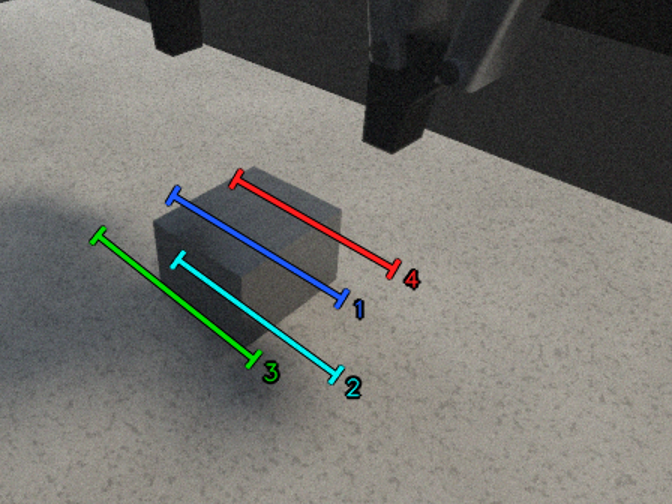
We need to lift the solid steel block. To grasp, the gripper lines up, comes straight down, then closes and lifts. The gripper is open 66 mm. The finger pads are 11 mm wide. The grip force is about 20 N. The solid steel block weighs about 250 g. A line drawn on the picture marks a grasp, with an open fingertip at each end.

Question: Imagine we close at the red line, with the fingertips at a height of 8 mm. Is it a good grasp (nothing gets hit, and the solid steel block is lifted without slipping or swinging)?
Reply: No.
